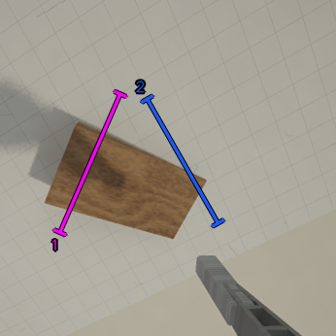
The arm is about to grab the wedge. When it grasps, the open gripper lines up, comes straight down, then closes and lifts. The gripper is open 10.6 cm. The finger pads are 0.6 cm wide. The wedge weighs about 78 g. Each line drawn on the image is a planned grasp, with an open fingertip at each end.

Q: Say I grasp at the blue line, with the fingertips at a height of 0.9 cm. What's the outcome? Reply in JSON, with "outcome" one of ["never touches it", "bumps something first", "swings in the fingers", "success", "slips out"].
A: {"outcome": "slips out"}
